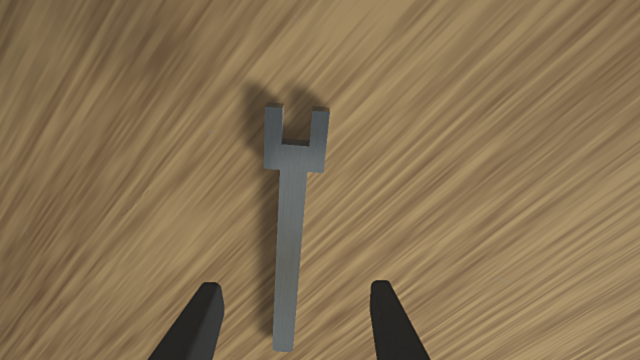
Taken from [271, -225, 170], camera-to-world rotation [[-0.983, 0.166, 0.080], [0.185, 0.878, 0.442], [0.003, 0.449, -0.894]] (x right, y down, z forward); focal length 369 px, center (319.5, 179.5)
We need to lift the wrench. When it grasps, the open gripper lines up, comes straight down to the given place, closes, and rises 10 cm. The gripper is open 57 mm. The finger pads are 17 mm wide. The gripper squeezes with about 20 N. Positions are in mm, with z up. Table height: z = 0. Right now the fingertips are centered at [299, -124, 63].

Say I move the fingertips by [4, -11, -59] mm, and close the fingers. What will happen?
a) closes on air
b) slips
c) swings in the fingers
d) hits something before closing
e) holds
e
